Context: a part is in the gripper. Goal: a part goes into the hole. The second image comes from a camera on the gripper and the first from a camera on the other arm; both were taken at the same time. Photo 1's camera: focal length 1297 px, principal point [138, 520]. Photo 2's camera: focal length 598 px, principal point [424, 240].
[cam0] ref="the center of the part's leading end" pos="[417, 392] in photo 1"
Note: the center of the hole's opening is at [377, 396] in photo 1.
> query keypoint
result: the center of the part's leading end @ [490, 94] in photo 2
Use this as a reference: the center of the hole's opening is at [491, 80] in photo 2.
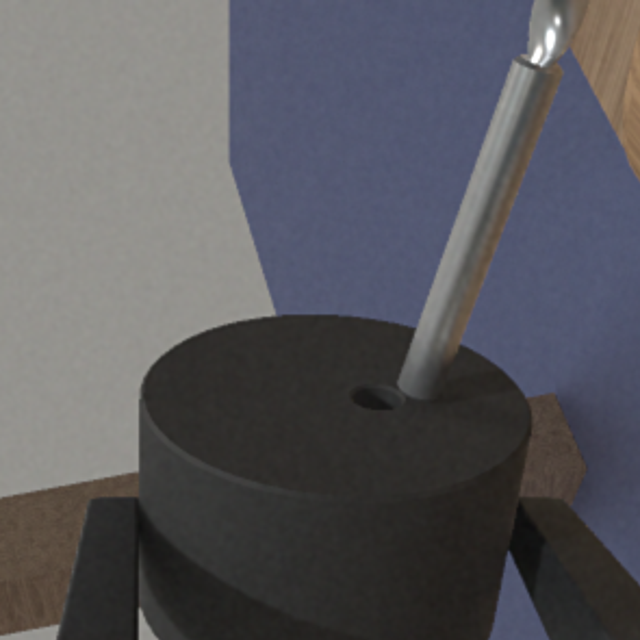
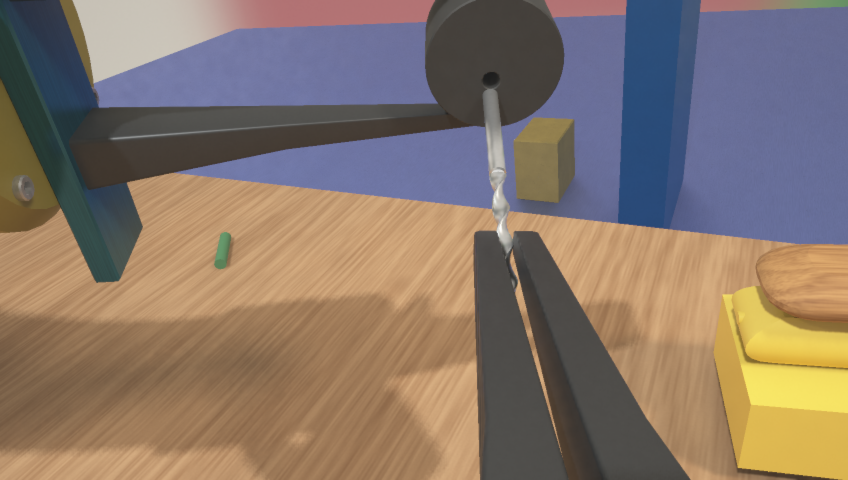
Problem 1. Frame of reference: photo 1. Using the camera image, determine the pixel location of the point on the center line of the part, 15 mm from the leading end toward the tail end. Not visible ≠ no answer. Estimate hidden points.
[493, 188]
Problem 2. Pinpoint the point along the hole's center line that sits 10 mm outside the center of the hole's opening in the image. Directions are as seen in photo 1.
[393, 262]
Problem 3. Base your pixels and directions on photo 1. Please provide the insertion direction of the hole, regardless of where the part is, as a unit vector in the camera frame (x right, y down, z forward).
[0.00, 0.83, 0.55]
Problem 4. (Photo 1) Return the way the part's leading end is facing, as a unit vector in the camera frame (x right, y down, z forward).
[-0.20, 0.81, 0.55]
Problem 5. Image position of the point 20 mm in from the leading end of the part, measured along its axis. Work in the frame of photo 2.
[496, 162]
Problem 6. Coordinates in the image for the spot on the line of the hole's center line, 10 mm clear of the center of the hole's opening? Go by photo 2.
[495, 103]
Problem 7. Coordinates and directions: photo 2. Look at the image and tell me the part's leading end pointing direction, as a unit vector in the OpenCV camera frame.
[0.01, -0.77, 0.63]
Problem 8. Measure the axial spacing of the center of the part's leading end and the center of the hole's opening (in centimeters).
0.04
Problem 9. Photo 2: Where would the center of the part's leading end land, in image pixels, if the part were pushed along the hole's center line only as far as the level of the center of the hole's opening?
[489, 93]
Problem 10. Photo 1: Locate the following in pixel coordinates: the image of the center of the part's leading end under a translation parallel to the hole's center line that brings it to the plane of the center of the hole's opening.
[416, 397]
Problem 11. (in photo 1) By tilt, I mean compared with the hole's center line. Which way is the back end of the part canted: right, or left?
It's canted right.
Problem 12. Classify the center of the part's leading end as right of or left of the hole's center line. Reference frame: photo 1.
Right
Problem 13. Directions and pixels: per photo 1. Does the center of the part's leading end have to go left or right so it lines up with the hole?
Left
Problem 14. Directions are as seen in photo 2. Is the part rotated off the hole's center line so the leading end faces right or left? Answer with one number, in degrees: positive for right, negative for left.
3
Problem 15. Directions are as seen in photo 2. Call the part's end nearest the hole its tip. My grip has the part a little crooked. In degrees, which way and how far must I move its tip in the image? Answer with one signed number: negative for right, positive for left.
3°
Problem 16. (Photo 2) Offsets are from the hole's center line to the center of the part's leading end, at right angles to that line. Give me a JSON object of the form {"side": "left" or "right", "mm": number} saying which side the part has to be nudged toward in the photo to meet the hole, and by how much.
{"side": "right", "mm": 0.8}
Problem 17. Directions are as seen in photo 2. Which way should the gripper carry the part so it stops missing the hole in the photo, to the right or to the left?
It should carry it to the right.
